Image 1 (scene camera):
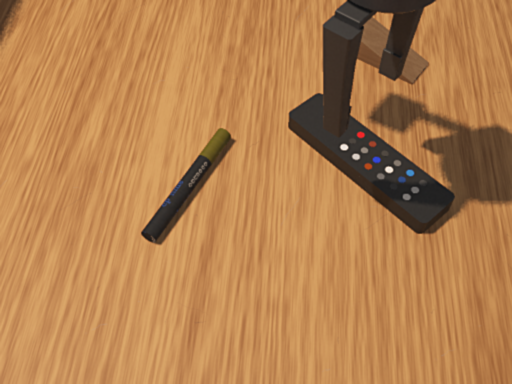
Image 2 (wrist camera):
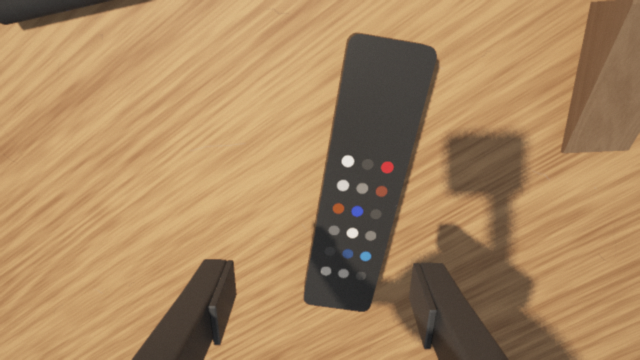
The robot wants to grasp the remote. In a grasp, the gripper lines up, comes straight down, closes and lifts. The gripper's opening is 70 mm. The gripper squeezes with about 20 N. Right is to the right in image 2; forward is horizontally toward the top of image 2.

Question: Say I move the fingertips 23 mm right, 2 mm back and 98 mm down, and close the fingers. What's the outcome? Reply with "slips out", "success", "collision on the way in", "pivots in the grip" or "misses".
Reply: success
